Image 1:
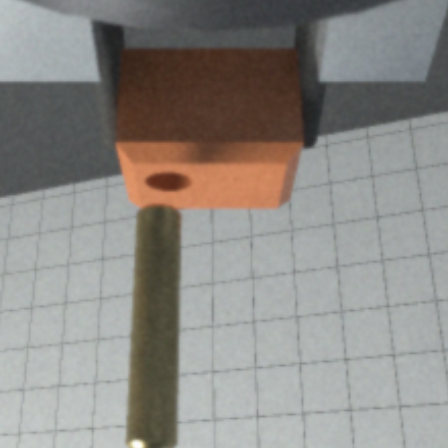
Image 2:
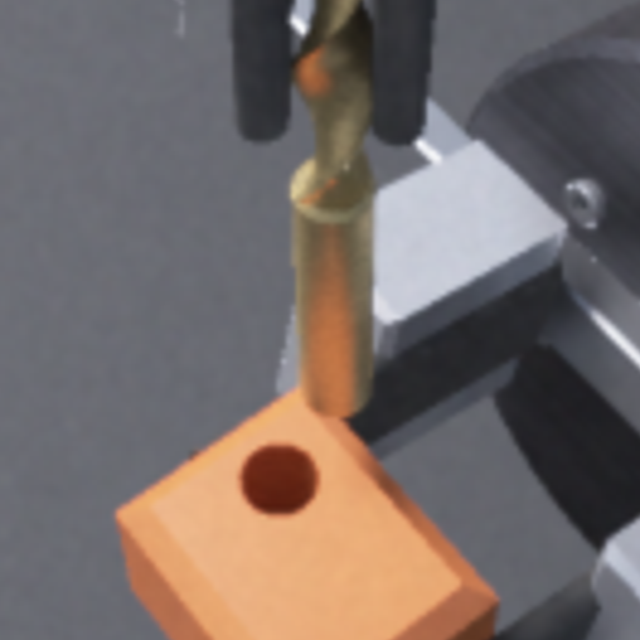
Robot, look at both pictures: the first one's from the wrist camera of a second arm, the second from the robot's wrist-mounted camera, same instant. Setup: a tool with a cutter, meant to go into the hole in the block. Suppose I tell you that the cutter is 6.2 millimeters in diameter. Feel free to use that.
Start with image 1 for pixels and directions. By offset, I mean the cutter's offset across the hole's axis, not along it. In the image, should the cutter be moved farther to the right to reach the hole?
Yes
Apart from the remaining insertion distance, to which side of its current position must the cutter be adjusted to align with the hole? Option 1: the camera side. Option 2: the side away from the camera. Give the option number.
2
